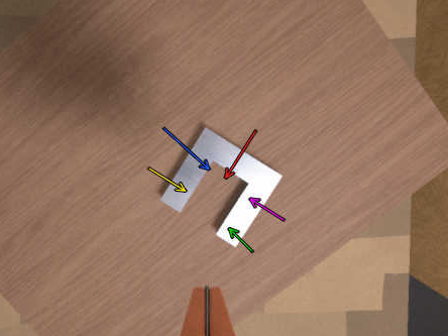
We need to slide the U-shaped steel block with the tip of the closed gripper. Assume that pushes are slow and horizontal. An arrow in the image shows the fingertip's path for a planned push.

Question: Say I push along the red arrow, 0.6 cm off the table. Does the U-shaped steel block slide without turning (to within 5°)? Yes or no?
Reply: Yes

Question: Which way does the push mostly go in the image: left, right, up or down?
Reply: down

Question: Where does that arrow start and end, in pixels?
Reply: From (255, 130) to (225, 177)
